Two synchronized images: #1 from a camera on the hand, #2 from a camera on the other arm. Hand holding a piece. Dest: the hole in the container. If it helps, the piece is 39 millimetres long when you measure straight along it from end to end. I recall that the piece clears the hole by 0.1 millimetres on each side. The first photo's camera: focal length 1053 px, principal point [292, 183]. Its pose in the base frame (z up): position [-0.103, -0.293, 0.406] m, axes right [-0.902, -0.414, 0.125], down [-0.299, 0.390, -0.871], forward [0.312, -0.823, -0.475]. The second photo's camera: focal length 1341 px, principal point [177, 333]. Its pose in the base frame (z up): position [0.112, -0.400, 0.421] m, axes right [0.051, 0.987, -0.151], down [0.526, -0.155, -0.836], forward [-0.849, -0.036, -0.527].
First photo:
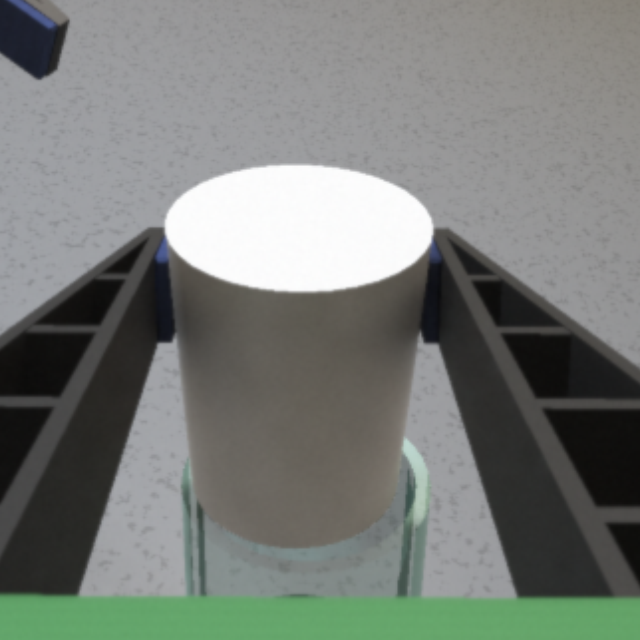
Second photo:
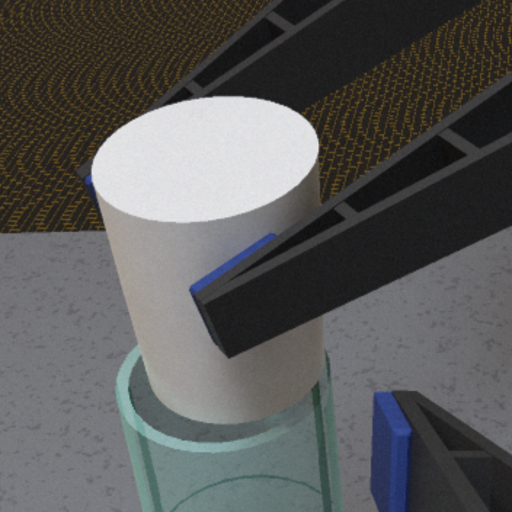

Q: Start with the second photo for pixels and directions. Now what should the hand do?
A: Move the piece 3 mm left and 1 mm away from the camera. Then guide it straight in.
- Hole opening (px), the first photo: [306, 478]
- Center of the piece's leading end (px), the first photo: [294, 471]
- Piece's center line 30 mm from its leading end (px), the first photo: [297, 286]
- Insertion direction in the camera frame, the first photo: [-0.01, 0.90, 0.43]
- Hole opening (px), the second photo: [222, 375]
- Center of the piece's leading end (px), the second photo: [235, 362]
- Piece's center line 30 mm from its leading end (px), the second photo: [212, 209]
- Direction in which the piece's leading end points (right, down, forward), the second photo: [0.14, 0.76, 0.63]
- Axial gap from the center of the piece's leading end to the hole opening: 3 mm
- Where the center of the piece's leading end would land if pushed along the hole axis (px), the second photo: [237, 375]
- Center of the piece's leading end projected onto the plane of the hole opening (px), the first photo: [294, 488]
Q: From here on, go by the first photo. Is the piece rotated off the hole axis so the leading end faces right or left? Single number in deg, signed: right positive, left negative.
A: 0
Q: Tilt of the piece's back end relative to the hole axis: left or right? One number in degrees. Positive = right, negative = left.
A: 0
